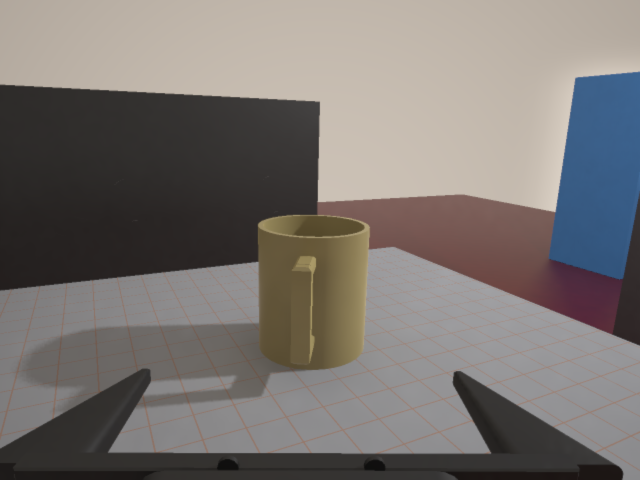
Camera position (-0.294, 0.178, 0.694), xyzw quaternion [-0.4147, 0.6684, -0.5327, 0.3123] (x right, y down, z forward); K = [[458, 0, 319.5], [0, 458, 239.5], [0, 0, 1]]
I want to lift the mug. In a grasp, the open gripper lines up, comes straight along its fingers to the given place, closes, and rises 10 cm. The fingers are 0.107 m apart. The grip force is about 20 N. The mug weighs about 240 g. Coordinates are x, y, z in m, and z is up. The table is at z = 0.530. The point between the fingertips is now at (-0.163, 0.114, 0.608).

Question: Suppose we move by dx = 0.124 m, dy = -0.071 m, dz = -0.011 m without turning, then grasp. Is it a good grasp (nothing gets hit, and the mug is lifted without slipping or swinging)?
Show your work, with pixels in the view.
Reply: Open fingertips: (237, 276) and (398, 278)
Their height above the table: 0.067 m
Way in: clear.
The fingers overlap it by 0.029 m from their tips.
Width at the pads: 0.011 m
Once gripped, the pads press on it head-on.
Weight: about 240 g
Center of mass: (311, 297)
The pads can hold that.
Answer: Yes

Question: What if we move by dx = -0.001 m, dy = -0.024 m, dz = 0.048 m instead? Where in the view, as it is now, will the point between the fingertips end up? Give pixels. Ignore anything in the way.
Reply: (367, 239)

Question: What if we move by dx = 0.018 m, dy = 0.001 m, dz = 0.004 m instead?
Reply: (281, 345)

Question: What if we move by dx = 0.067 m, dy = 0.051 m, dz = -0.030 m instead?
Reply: (133, 390)
